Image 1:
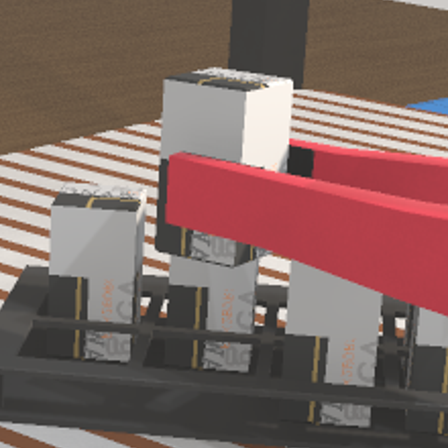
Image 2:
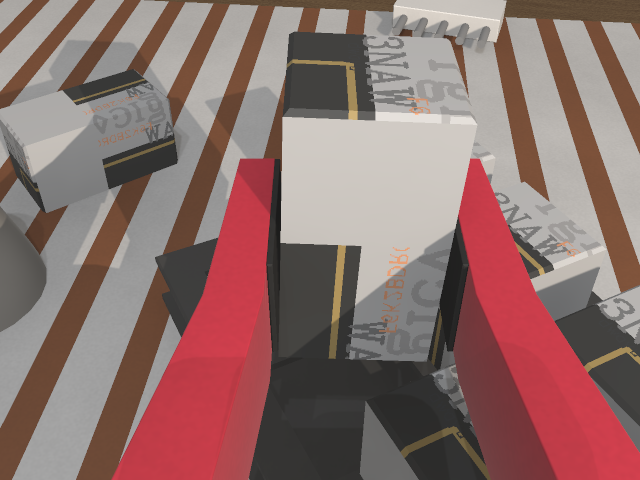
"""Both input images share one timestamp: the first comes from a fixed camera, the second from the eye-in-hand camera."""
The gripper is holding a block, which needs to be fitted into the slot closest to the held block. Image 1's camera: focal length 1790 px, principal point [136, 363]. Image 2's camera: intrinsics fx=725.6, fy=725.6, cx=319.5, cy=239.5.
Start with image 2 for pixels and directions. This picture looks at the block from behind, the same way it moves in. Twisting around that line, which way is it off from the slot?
Clockwise.

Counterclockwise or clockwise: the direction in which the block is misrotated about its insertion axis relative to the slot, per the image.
clockwise

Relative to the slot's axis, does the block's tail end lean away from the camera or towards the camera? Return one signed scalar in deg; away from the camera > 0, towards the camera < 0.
1

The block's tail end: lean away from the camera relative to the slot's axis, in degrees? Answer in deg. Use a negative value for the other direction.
1

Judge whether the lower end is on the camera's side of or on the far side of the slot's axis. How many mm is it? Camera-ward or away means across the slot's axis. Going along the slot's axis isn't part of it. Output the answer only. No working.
3.8 mm to the camera's side

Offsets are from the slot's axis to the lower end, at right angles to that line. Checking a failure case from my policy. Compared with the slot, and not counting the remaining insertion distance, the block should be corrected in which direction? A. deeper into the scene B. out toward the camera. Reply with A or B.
A

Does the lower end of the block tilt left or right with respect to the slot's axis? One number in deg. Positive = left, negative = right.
2

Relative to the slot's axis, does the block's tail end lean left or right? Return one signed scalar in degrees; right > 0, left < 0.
2

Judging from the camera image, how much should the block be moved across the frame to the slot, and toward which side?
1.9 mm toward the right

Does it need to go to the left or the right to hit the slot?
right

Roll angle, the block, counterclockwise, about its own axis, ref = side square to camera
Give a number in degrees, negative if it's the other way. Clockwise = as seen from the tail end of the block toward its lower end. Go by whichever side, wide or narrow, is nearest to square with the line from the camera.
6

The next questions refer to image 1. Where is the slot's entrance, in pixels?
[202, 352]

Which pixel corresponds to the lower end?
[217, 252]

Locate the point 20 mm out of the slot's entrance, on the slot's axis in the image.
[207, 274]

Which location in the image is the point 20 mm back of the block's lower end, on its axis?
[223, 168]

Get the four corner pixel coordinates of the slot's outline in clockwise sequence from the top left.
[152, 329], [261, 338], [255, 376], [140, 366]

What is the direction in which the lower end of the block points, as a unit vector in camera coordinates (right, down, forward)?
[-0.05, 0.95, 0.31]

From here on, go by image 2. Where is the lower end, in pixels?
[350, 309]

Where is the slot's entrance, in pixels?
[356, 395]

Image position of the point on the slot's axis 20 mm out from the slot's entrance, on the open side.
[360, 321]

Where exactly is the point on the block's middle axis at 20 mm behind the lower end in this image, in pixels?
[360, 209]

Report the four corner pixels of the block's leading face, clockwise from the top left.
[288, 265], [407, 269], [420, 360], [283, 356]

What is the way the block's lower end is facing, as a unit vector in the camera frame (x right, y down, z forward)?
[-0.05, 0.77, 0.64]

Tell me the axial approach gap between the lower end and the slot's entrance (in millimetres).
26.8

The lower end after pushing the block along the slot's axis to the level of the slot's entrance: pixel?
[344, 411]

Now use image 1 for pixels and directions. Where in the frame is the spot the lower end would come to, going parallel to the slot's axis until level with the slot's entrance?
[210, 358]

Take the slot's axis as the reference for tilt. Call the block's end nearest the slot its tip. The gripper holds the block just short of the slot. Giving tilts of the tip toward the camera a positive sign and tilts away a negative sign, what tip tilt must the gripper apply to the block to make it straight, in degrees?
-2°
